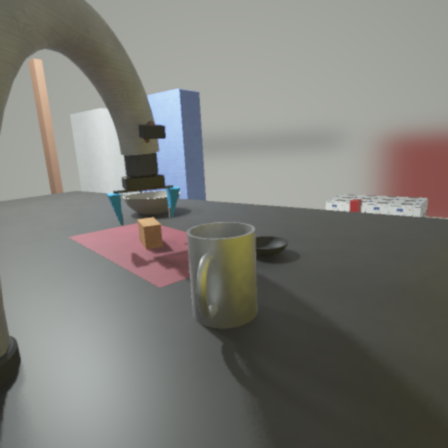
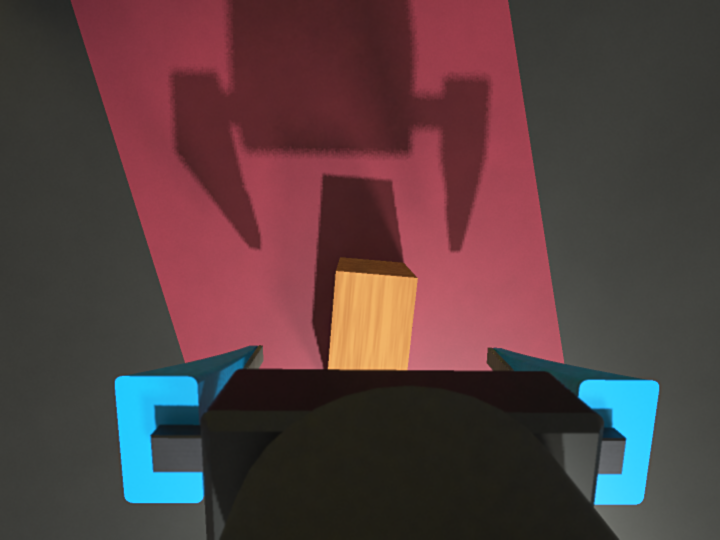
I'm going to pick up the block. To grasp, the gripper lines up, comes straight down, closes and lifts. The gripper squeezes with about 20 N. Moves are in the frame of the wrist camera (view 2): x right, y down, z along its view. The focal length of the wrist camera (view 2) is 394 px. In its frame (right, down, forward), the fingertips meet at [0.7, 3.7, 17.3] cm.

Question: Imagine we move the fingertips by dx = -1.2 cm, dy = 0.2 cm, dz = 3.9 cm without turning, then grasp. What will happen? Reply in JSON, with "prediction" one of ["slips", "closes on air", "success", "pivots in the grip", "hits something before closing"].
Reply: {"prediction": "success"}

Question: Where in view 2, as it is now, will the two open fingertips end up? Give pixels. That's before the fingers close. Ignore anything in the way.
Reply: [259, 341] and [441, 343]

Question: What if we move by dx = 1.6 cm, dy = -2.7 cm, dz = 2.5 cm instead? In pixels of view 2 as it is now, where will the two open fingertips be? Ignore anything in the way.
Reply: [308, 288] and [502, 291]

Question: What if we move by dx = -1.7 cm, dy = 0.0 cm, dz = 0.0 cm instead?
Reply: [224, 353] and [447, 355]
